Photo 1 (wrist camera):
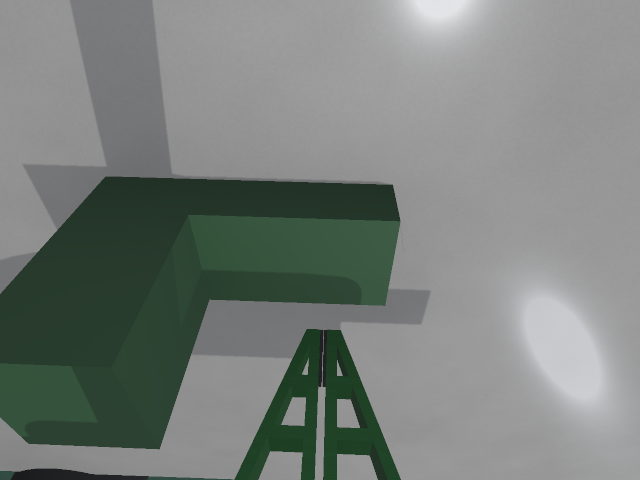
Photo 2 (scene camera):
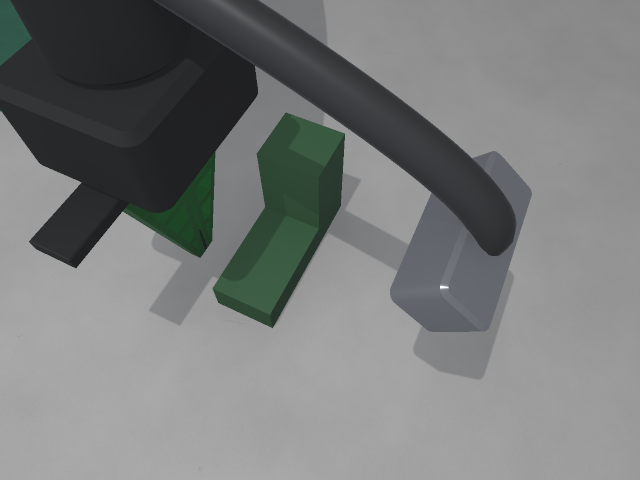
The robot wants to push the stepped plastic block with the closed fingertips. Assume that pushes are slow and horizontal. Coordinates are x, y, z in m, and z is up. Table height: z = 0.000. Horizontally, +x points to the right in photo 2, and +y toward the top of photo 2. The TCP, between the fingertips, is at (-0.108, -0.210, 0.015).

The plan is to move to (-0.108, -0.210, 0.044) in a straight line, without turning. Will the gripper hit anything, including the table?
No.
